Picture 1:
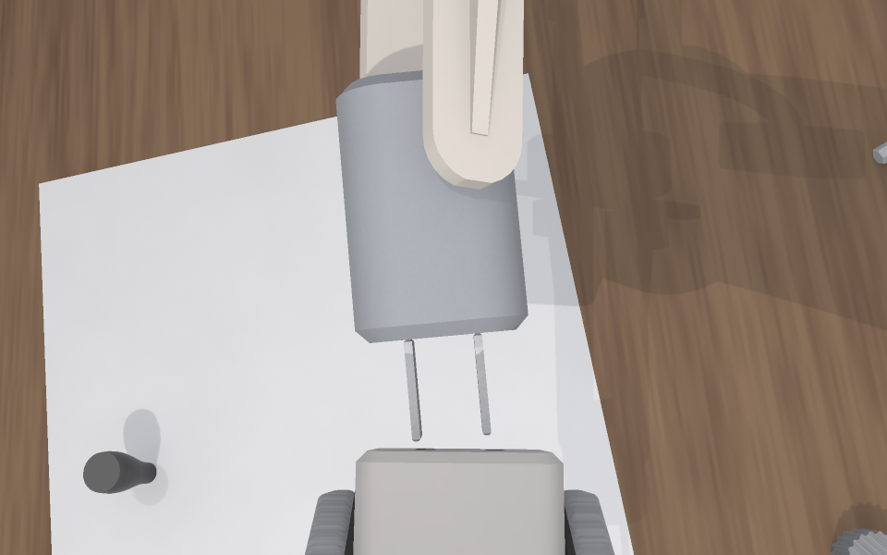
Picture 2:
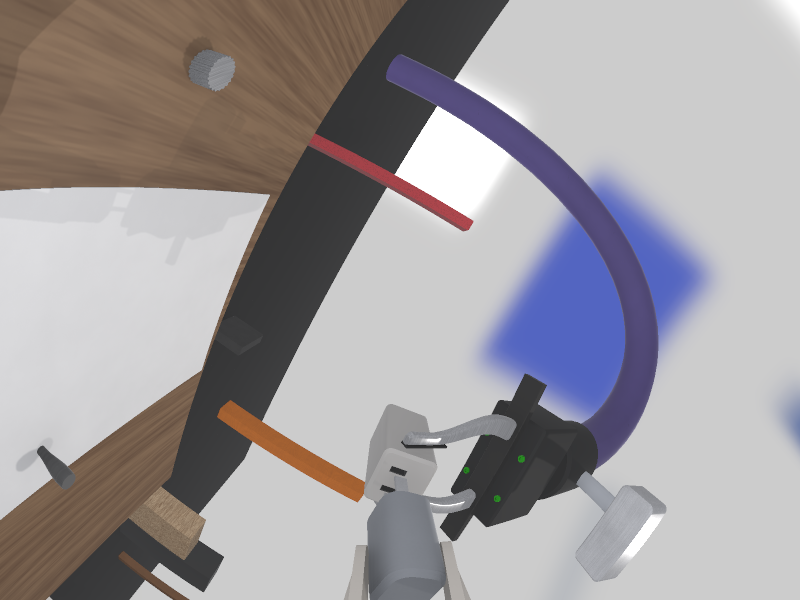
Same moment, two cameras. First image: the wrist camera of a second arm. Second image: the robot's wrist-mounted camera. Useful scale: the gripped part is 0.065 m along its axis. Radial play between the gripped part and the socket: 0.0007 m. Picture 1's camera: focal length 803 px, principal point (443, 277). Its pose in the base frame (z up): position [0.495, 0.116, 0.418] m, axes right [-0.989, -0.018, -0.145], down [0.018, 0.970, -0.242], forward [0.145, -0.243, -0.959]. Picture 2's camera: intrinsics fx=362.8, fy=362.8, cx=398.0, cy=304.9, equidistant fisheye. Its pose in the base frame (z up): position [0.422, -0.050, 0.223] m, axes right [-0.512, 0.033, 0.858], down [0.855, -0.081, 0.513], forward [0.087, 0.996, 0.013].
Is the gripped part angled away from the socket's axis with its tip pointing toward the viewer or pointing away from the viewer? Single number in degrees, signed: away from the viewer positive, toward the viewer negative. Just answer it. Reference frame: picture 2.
-7.9
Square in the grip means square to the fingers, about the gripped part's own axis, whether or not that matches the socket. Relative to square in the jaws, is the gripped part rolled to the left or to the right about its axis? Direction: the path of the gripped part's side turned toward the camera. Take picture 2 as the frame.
right
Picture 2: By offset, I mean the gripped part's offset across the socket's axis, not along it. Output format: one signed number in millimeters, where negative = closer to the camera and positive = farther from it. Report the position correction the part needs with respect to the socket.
-2
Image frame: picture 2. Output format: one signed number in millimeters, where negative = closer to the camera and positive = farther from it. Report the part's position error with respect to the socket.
2
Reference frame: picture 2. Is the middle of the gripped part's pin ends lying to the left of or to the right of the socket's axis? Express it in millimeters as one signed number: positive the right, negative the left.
1
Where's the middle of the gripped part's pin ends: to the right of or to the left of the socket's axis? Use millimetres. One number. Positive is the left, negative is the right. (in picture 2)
-1
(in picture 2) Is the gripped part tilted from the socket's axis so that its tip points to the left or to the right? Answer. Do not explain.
left
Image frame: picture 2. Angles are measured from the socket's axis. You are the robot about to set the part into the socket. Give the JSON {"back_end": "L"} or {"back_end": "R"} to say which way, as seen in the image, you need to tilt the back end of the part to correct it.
{"back_end": "L"}
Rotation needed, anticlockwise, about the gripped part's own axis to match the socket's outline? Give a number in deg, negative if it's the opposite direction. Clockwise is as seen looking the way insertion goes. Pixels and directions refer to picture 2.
0.9
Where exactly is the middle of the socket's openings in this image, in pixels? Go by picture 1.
(460, 449)
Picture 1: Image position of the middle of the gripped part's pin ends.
(452, 436)
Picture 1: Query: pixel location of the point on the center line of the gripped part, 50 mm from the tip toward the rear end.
(427, 166)
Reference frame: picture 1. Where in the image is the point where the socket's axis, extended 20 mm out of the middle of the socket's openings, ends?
(460, 341)
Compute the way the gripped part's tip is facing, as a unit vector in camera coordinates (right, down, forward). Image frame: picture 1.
[0.09, 0.99, -0.07]
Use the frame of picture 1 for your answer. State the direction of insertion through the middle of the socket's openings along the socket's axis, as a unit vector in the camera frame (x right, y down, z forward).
[-0.01, 0.98, -0.19]
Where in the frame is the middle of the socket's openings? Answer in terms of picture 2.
(393, 480)
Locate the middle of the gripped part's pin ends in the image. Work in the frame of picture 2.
(394, 486)
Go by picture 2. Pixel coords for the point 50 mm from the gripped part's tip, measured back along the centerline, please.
(404, 565)
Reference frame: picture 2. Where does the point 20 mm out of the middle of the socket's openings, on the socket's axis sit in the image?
(393, 503)
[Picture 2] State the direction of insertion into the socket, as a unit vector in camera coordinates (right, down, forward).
[-0.02, -0.11, 0.99]
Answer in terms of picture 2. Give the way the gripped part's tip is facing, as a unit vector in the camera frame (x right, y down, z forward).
[-0.08, -0.24, 0.97]
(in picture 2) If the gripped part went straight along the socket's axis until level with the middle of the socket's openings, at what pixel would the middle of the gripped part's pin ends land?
(394, 483)
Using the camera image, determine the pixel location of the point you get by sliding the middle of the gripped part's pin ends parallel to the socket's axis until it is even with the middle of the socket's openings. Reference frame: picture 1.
(452, 449)
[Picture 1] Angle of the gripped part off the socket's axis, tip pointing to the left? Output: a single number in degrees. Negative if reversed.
-5.6
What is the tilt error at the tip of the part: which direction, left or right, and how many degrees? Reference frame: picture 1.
Right, 5.6°
